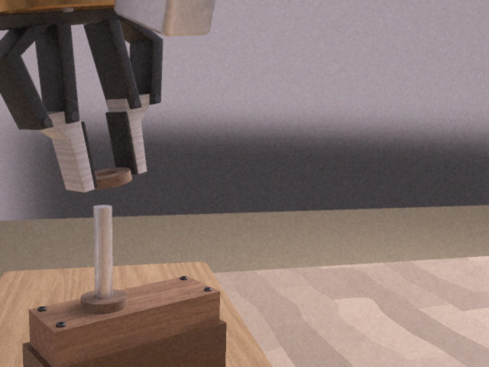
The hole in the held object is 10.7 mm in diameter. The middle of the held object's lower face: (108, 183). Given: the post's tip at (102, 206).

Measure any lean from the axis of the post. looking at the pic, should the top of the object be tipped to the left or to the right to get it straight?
right

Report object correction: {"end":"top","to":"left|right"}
{"end":"top","to":"right"}

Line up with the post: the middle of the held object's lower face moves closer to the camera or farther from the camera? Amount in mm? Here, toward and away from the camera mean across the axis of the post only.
Can't tell exactly from this view: probably between 13.0 mm closer and 0.0 mm. I'd look again from closer, or from another side.

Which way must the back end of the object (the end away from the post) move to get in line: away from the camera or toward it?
Away from the camera

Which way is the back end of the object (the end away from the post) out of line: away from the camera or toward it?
Toward it
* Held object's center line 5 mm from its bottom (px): (107, 174)
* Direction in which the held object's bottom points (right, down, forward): [0.12, 0.96, 0.26]
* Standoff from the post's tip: 12.8 mm
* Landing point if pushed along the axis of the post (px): (109, 205)
